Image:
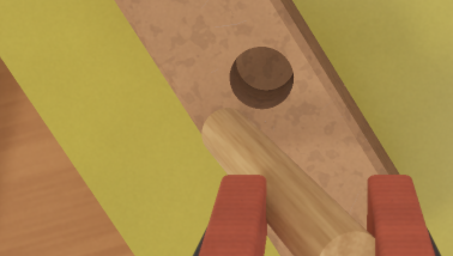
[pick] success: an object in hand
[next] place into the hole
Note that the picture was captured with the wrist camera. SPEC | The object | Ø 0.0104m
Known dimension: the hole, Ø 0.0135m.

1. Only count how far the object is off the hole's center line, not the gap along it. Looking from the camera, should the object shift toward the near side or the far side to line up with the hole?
Near side

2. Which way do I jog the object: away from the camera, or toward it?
toward

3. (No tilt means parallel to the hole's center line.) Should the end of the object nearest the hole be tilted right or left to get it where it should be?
right

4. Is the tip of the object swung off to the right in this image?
No.

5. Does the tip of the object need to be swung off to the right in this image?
Yes.

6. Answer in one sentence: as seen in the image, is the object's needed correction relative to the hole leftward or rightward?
Its needed correction is rightward.

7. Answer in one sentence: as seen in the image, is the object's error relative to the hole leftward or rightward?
Its error is leftward.

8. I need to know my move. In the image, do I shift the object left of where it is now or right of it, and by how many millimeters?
Right of it, 3.8 mm
